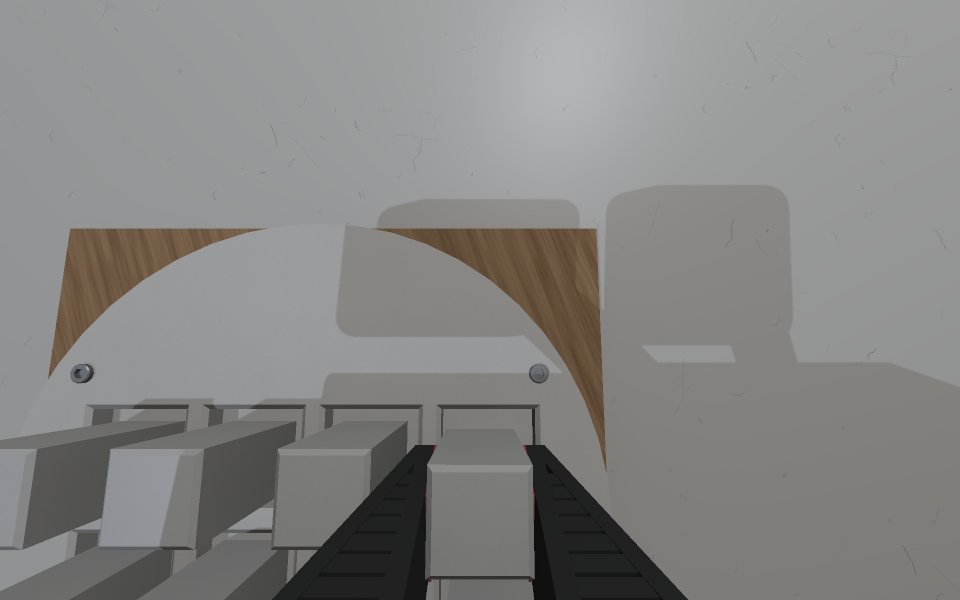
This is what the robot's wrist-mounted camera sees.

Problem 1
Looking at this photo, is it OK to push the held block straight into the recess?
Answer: Yes. It's lined up and straight, so push it straight in.
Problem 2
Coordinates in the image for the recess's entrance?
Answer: [488, 458]
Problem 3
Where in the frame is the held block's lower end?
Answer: [480, 463]
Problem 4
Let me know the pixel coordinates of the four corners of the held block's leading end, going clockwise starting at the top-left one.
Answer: [450, 432], [509, 432], [510, 495], [449, 495]
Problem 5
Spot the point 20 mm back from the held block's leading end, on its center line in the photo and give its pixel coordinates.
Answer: [480, 484]
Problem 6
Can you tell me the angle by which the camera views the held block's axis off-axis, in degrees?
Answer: 12
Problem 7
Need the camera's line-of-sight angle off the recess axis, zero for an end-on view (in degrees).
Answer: 12
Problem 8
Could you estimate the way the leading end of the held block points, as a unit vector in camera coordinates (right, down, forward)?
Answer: [0.00, 0.15, 0.99]
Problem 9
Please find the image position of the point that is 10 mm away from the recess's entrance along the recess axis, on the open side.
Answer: [489, 467]
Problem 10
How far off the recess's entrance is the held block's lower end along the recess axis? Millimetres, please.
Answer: Unclear from nearly end-on: roughly 0 to 7 mm. A look from the side would settle it.
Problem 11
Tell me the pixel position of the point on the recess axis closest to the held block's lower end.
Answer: [488, 459]
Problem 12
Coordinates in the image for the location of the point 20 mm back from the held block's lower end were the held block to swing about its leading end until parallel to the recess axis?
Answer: [480, 484]
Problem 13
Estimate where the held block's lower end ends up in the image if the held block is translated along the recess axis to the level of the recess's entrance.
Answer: [480, 462]
